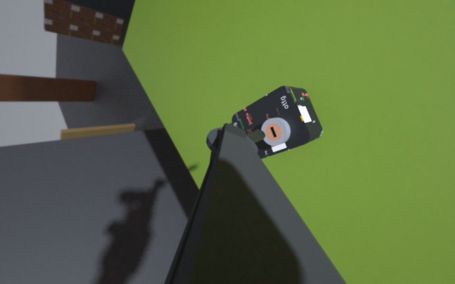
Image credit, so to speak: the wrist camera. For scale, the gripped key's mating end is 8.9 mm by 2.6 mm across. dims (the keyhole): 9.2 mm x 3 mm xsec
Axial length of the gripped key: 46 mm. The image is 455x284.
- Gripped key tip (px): x=261, y=132
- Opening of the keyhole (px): x=273, y=132
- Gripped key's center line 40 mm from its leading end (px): x=223, y=147
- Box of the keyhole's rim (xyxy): [269, 126, 276, 137]
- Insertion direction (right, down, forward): [0.65, -0.16, 0.75]
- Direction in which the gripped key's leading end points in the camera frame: [0.63, -0.24, 0.74]
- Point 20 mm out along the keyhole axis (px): x=261, y=135
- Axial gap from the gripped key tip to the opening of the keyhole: 33 mm
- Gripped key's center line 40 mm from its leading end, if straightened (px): x=223, y=141
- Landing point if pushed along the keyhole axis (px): x=282, y=127

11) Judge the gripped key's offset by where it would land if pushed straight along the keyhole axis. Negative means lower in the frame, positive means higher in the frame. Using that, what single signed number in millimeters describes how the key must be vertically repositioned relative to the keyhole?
-2 mm

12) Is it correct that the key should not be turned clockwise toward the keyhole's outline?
No

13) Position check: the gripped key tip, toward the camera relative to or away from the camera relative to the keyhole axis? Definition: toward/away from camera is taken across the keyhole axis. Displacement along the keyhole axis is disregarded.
Toward

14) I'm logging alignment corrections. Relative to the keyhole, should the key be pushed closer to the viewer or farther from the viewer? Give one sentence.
It should be pushed farther from the viewer.
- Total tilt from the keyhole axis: 5°
